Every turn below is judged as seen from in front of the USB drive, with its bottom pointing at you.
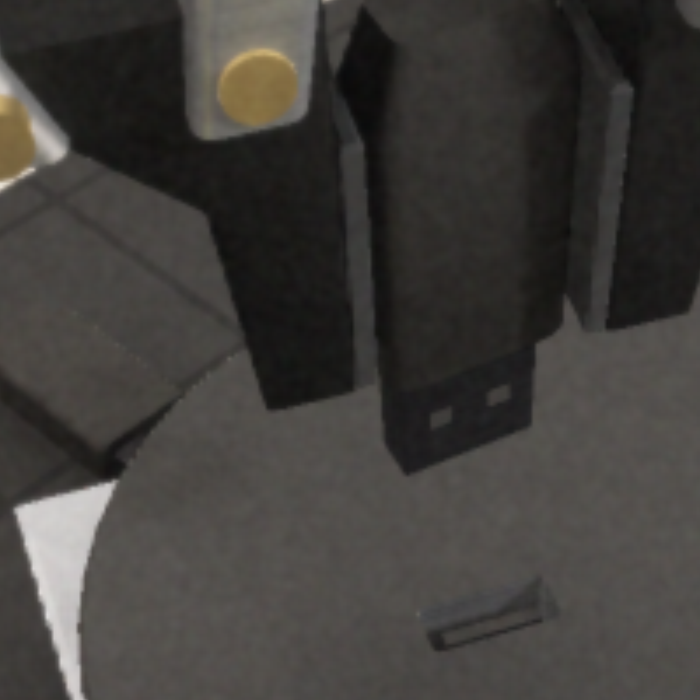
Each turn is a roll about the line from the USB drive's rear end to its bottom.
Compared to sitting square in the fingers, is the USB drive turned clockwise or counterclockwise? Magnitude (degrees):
10.4° clockwise
